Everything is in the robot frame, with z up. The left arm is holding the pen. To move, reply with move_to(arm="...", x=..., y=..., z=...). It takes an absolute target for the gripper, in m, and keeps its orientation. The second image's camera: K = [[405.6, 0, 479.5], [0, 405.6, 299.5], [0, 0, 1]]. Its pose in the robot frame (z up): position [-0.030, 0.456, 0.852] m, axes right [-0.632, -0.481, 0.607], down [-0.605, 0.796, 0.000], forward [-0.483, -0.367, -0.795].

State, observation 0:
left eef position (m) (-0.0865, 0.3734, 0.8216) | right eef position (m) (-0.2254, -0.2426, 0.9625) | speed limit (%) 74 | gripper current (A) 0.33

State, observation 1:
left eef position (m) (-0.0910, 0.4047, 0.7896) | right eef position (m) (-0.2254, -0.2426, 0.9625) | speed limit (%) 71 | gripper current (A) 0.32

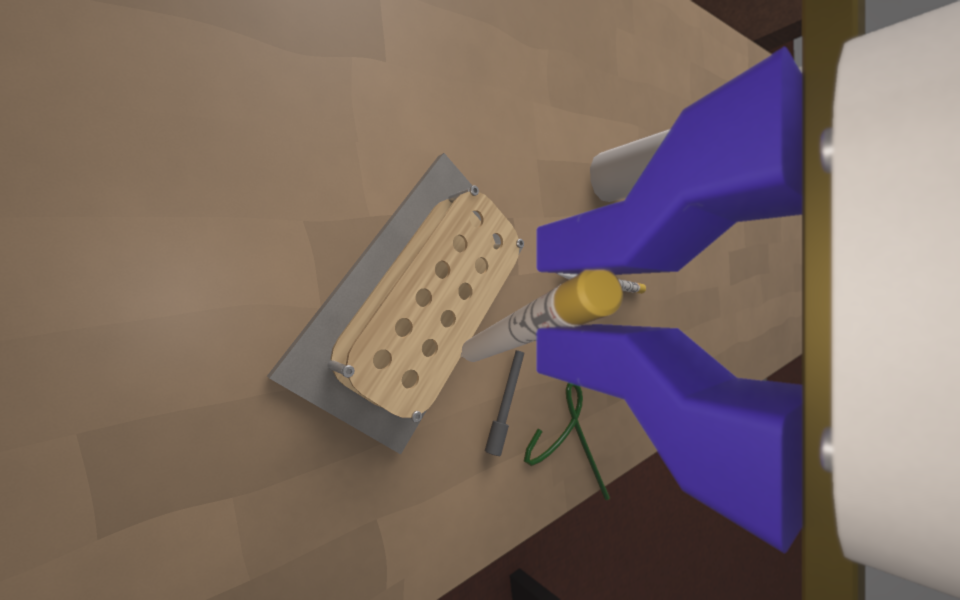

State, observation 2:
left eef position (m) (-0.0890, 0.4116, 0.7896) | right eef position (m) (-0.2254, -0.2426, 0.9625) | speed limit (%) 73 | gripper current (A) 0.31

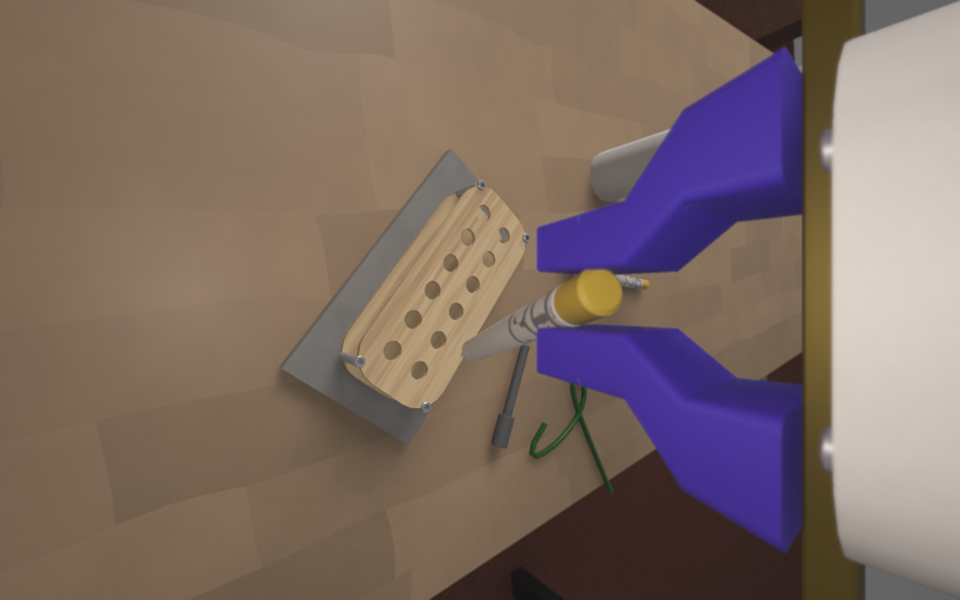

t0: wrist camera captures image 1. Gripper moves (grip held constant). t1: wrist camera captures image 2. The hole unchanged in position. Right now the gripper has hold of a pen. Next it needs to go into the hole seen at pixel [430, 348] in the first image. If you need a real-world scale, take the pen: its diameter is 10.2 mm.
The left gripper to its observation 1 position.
move_to(arm="left", x=-0.0910, y=0.4047, z=0.7896)
